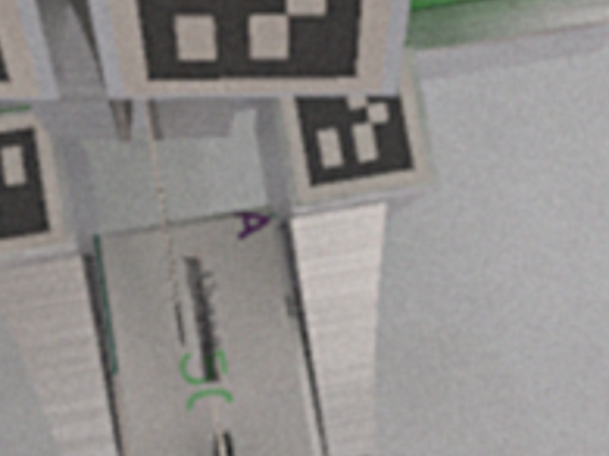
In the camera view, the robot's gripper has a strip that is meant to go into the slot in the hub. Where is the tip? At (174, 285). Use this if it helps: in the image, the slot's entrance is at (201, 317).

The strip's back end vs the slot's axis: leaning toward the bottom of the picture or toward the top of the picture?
Up
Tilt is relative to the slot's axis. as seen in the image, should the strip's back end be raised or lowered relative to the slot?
it should be lowered.
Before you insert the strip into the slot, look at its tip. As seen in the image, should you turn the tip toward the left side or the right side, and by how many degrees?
The left side, 2 degrees
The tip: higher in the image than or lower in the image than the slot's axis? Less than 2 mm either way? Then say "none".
none
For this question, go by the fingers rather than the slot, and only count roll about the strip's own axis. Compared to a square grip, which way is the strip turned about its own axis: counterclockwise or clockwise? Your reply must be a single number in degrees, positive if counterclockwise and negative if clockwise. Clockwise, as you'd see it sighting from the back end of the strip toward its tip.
+9
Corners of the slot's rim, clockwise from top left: (183, 256), (198, 253), (219, 380), (204, 382)
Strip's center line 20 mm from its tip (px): (159, 191)
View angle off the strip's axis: 26°
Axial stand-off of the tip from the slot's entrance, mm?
Unclear from nearly end-on: roughly 16 to 33 mm. A side view would settle it.
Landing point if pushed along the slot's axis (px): (182, 312)
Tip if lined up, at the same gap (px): (196, 290)
